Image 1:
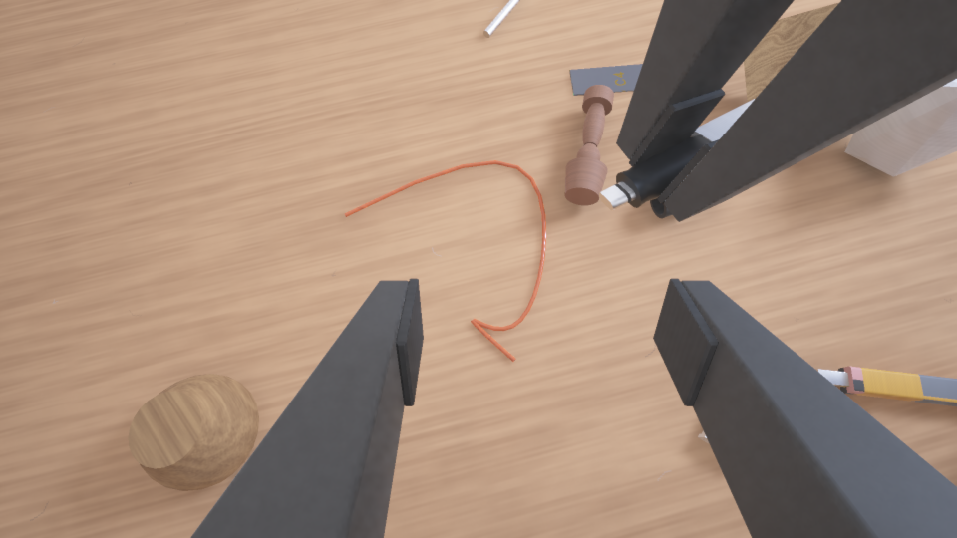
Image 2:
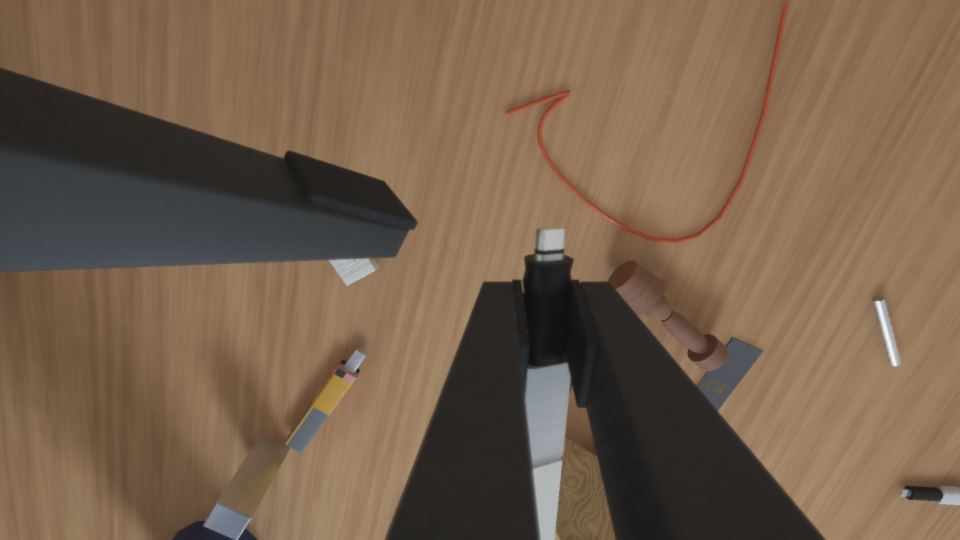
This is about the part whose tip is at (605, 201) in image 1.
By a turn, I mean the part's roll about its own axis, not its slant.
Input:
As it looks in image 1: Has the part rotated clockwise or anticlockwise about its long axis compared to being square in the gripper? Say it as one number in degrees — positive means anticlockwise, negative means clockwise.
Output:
+23.2

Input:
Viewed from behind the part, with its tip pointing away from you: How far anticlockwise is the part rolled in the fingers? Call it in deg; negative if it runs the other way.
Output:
-23.2

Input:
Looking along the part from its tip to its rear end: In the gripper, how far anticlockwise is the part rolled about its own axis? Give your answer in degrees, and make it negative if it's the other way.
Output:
+23.2

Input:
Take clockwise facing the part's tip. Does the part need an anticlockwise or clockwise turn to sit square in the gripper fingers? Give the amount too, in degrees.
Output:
23.2 deg clockwise
